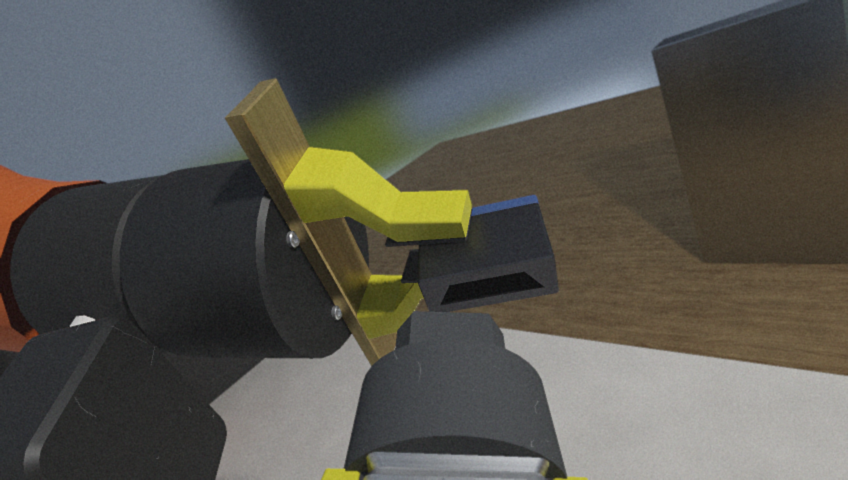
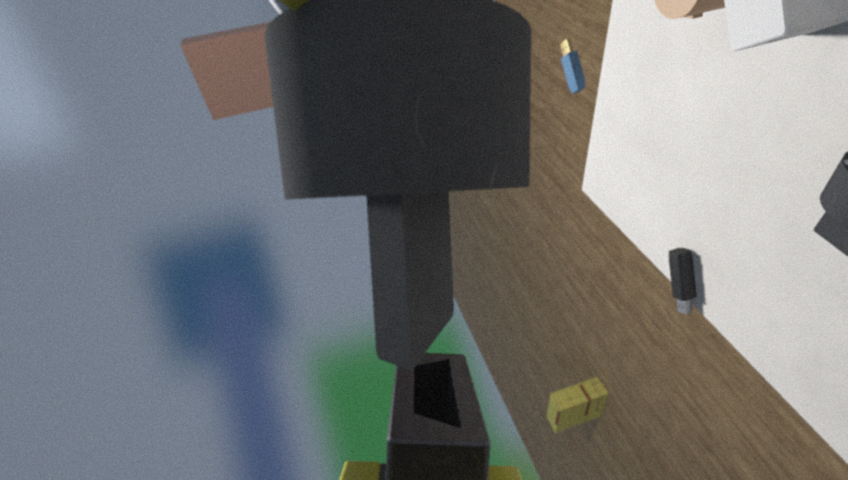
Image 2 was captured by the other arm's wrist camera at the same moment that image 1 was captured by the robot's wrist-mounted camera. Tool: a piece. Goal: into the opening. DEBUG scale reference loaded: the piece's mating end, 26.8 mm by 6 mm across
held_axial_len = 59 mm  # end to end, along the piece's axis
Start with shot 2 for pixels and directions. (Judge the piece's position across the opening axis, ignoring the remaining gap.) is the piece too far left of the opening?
yes
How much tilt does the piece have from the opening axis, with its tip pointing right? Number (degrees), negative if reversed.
5
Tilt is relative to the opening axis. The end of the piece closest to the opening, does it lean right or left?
It leans right.
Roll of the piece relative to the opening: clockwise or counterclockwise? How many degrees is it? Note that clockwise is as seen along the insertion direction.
clockwise, 16 deg
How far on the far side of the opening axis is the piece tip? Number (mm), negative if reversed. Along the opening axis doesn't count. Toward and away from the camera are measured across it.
-10.4
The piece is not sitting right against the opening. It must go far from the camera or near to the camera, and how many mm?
Far from the camera, by 10.4 mm.
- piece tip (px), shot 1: [450, 320]
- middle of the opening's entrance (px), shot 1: [488, 287]
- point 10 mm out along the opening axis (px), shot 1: [492, 316]
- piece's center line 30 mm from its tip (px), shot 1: [452, 428]
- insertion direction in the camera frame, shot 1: [0.01, -0.65, 0.76]
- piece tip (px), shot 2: [417, 338]
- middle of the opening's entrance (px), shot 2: [434, 387]
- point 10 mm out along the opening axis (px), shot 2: [437, 332]
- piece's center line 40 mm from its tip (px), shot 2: [403, 67]
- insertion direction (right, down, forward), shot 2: [-0.04, 0.99, 0.10]
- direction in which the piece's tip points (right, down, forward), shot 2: [0.05, 0.99, 0.10]
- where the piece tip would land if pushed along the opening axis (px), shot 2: [414, 413]
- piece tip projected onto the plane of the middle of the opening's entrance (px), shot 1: [449, 285]
